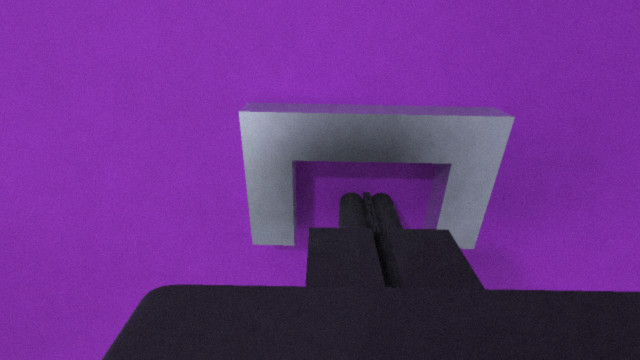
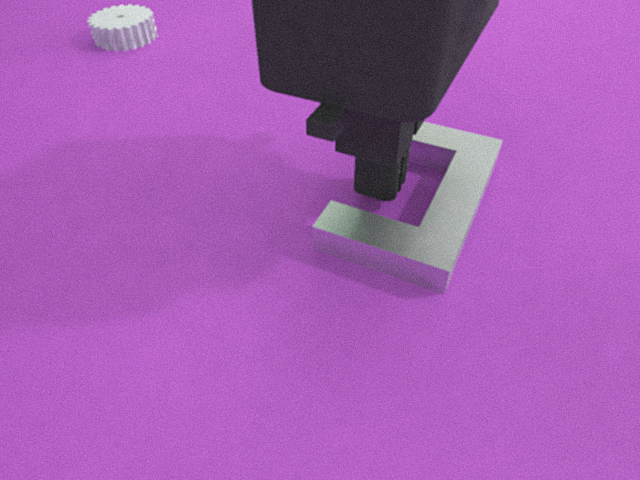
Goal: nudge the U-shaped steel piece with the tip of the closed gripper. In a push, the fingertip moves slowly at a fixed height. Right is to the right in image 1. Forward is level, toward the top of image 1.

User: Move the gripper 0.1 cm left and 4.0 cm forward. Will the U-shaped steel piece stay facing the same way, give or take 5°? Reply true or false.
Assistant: true

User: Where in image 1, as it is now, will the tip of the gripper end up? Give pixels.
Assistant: (368, 117)

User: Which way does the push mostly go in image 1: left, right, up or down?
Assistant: up

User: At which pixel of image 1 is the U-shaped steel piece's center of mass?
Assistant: (368, 164)

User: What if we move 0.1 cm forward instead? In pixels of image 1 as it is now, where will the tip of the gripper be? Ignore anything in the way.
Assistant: (364, 210)
